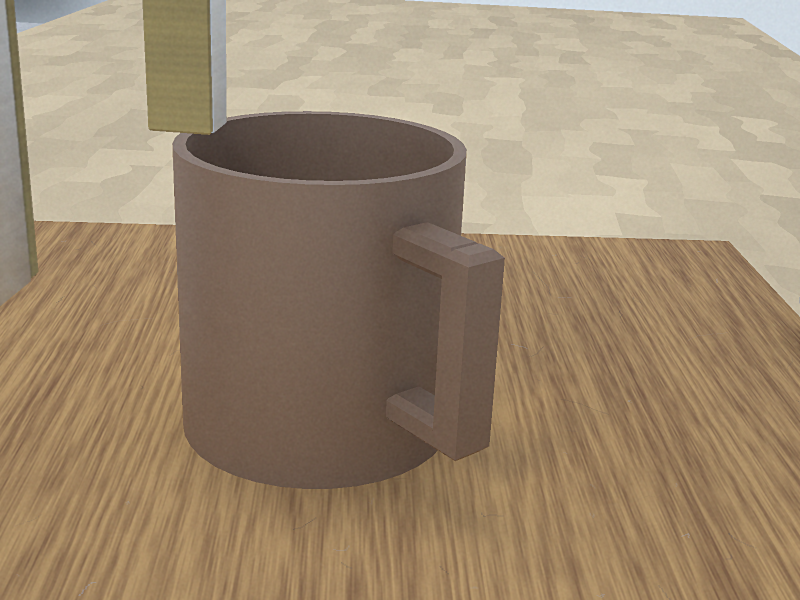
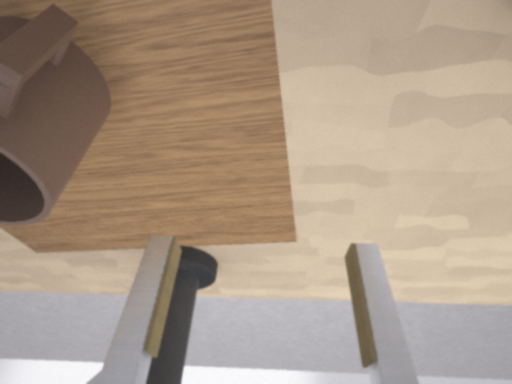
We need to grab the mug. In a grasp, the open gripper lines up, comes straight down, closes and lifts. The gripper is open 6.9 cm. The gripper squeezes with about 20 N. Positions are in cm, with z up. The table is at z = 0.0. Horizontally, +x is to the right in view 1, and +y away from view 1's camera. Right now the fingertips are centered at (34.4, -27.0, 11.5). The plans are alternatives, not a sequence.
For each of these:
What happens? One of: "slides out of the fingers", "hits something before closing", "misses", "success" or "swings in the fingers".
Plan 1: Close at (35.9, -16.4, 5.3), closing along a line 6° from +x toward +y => hits something before closing
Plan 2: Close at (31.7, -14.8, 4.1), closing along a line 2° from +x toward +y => success
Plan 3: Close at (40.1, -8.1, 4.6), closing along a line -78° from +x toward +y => hits something before closing
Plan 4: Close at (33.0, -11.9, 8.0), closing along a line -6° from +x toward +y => success
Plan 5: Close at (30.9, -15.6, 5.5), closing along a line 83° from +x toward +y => misses
